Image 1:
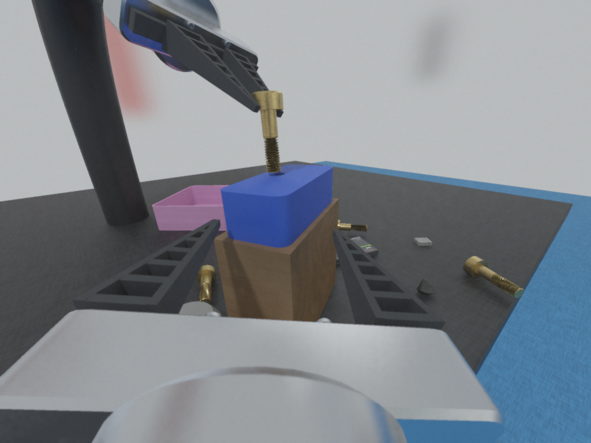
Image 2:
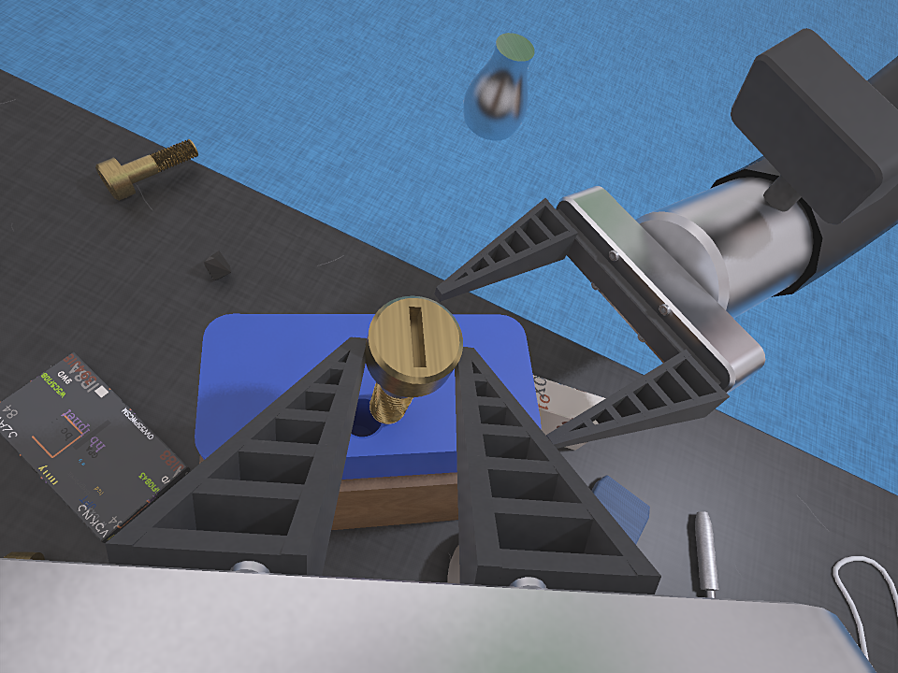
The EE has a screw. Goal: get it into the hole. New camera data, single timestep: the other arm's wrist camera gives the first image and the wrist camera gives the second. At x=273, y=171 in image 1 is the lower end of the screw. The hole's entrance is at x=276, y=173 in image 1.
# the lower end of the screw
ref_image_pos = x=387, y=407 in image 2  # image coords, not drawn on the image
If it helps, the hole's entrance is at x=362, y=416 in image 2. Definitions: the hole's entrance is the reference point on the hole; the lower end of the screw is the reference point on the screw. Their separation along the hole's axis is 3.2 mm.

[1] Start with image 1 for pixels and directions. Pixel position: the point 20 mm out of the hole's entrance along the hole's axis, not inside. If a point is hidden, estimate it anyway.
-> x=275, y=149
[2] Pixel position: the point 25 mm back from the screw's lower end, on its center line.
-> x=270, y=138
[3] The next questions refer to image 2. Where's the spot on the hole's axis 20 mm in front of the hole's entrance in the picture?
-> x=367, y=395
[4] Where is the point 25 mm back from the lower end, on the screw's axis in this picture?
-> x=398, y=380
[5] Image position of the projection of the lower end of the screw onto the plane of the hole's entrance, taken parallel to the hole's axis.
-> x=386, y=410
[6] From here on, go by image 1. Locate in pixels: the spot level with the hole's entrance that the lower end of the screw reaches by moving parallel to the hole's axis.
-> x=274, y=175
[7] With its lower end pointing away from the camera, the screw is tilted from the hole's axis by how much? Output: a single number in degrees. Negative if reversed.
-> 0
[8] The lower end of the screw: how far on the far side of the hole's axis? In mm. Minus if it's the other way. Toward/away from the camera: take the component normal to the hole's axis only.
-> -7.7
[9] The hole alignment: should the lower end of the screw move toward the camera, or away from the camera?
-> Away
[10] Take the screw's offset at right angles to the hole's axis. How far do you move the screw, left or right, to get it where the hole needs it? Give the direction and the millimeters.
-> 2.2 mm right
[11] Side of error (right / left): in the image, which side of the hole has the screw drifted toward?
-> Left
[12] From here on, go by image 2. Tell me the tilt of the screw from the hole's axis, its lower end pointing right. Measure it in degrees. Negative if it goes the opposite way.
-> -1
